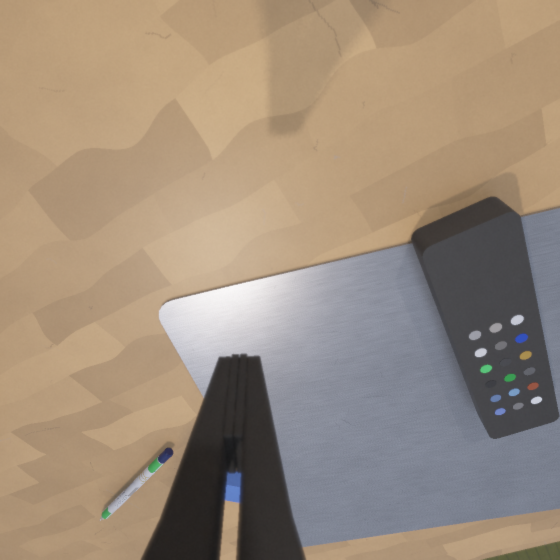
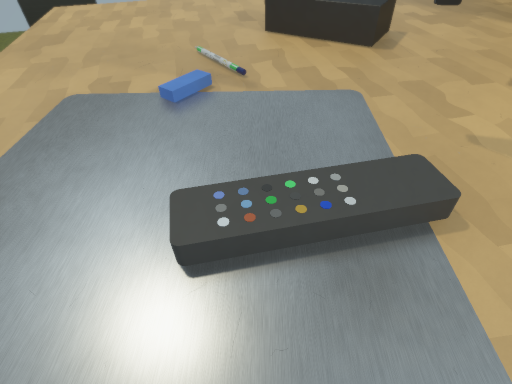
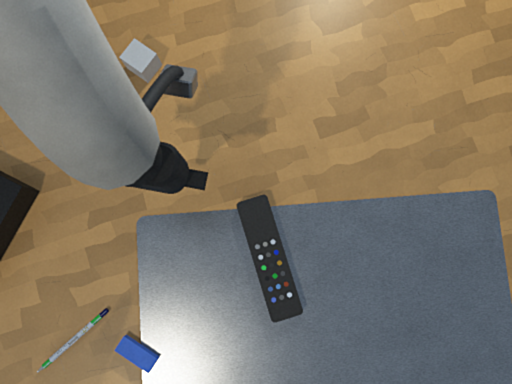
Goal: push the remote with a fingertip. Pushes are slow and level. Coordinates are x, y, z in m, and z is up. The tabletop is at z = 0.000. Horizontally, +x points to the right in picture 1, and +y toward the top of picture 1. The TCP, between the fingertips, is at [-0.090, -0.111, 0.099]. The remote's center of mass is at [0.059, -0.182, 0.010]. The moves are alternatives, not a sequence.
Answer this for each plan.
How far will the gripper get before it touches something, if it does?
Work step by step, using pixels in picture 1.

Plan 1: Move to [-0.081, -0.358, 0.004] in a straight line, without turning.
Path of the gripper's tip: [241, 371] to [272, 487]
Height above the table: 0.099 m to 0.004 m
After 0.246 m, a finger hits the eraser at [265, 491].
Answer: About 0.246 m

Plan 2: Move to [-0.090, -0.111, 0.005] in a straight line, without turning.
Path of the gripper's tip: [241, 371] to [250, 237]
Height above the table: 0.099 m to 0.005 m
Nothing is in the way.
Answer: All the way

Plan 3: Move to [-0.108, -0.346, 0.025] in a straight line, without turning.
Path of the gripper's tip: [241, 371] to [239, 505]
Height above the table: 0.099 m to 0.025 m
Nothing is in the way.
Answer: All the way
